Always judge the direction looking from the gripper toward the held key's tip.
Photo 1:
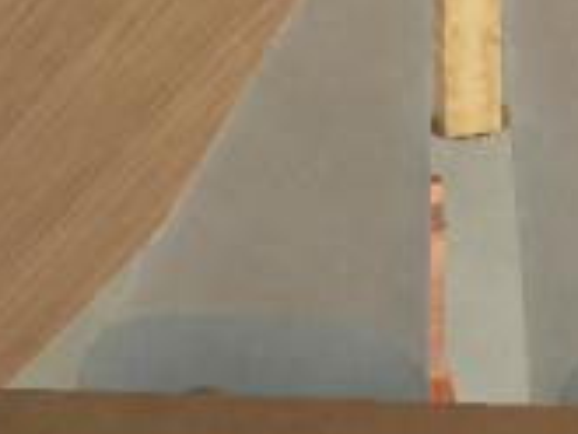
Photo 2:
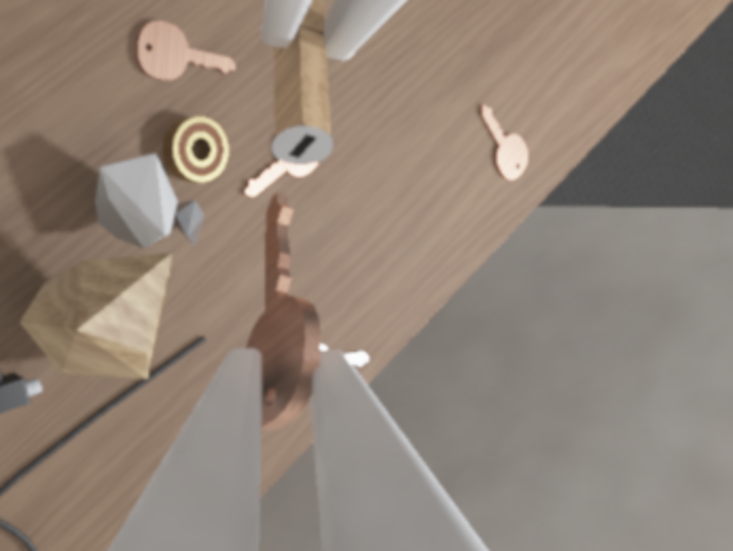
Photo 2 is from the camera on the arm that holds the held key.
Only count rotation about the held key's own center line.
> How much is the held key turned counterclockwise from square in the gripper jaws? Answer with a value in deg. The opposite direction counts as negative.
-28
